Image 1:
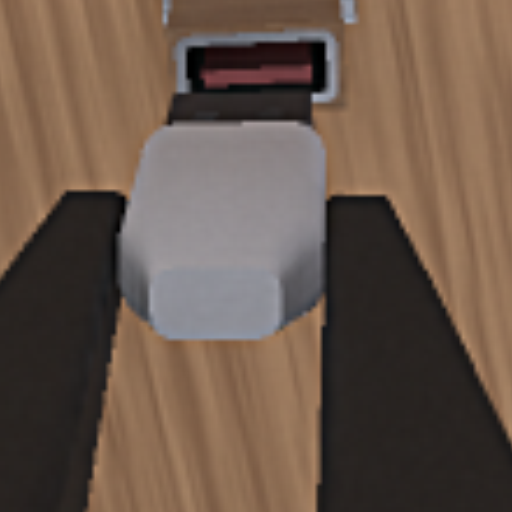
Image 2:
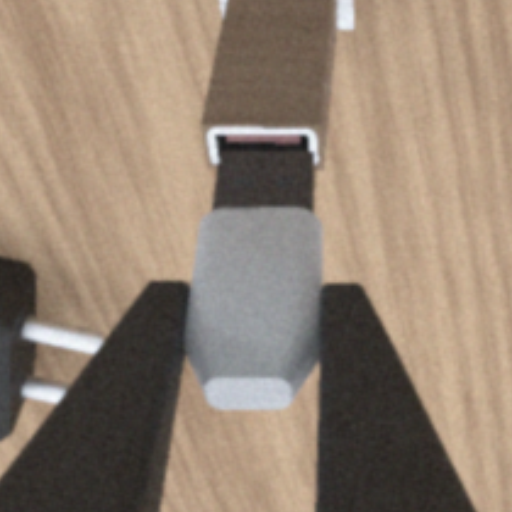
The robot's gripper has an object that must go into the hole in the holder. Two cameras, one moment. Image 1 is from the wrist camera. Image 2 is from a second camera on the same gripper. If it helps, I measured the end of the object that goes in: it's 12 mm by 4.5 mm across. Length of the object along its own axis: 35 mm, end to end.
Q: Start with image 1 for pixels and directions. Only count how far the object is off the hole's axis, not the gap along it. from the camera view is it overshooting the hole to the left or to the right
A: to the left
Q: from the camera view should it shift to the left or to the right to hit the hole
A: to the right
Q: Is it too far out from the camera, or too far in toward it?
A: Too far out from the camera, 2.4 mm.
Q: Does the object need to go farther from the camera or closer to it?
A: Closer to the camera, by 2.4 mm.
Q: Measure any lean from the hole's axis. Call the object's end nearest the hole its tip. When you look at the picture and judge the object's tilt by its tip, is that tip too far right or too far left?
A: The tip is too far right.
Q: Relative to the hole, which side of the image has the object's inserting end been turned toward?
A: Right
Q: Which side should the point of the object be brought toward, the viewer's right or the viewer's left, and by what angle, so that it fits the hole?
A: The viewer's left, 3°
